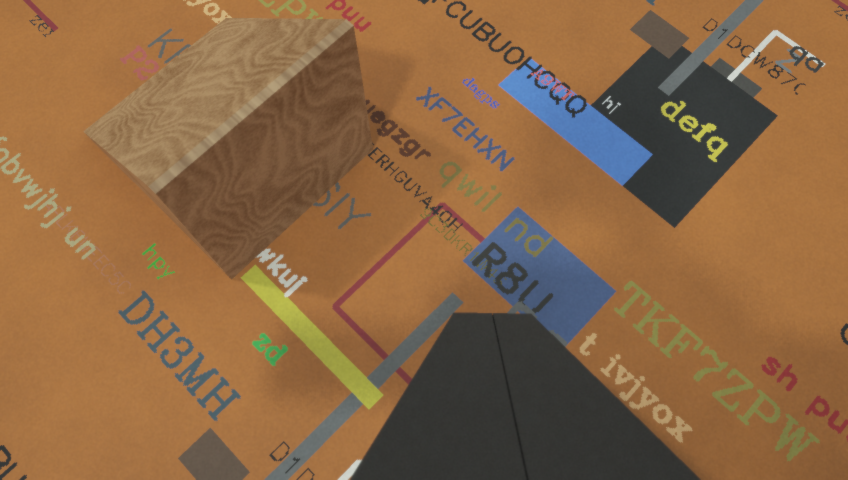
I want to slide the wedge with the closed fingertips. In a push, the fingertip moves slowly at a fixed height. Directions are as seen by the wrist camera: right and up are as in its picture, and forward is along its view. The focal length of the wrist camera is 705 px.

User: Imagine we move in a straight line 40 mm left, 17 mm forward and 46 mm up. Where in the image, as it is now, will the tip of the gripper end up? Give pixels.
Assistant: (273, 74)

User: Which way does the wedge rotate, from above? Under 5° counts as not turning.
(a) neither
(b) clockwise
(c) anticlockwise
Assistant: c

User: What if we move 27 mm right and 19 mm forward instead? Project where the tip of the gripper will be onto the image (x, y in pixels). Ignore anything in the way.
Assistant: (622, 312)

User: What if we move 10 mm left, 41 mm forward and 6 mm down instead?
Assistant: (429, 327)
